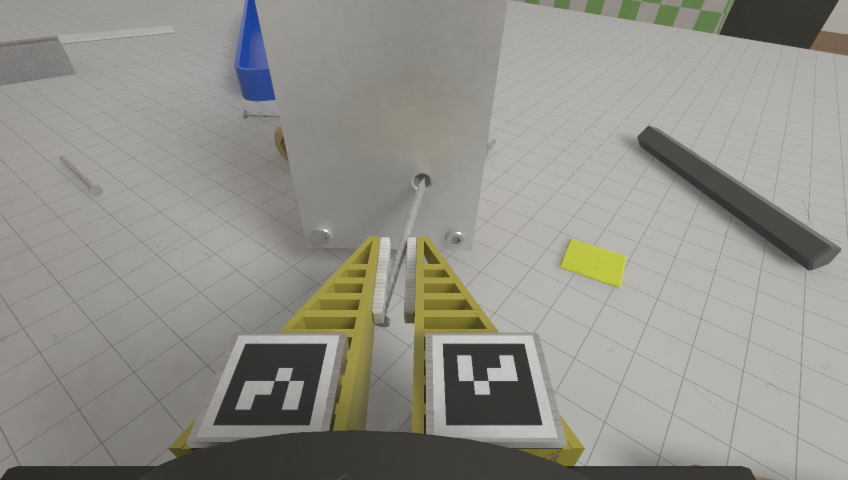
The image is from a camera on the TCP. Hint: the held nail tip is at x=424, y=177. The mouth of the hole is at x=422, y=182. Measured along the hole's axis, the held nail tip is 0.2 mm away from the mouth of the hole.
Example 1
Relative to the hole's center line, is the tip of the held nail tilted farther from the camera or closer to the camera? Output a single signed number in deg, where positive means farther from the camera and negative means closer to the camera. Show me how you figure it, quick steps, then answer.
If it were straight, the held nail would be seen about 32° from end-on
It's seen about 48° from end-on
Its rear end leans 48 - 32 = 16° farther from the camera, so its tip points closer to the camera
Final answer: -16
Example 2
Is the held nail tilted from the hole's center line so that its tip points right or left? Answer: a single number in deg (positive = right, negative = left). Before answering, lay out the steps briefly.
Tip at x=424, y=177
30 mm back along its center line: x=392, y=277
If it were straight, that would be at x=424, y=257
The difference has a component of 32.4 px left
At about 4.81 px/mm, that's 32.4 / 4.81 = 6.7 mm
Its rear end leans asin(6.7 / 30) = 13° that way, so its tip points right
Final answer: 13
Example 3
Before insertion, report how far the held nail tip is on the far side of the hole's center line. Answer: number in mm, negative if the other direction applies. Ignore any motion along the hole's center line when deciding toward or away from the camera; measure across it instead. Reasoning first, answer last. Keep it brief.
Tip at x=424, y=177, hole at x=422, y=182
Gap along the axis ≈ 0.2 mm
Pushed straight in, it lands at x=424, y=177
Its miss has a component of 5.0 px closer to the camera
Scale that way ≈ 3.32 px/mm
Offset = 5.0 / 3.32 = 1.5 mm
Final answer: -1.5
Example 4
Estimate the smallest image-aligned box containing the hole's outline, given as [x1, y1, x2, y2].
[413, 174, 430, 189]
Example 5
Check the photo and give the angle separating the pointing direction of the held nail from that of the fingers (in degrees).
20 degrees
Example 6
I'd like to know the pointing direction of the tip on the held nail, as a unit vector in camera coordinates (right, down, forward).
[0.23, -0.80, 0.55]
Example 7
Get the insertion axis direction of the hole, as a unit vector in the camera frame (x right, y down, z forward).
[0.00, -0.65, 0.76]
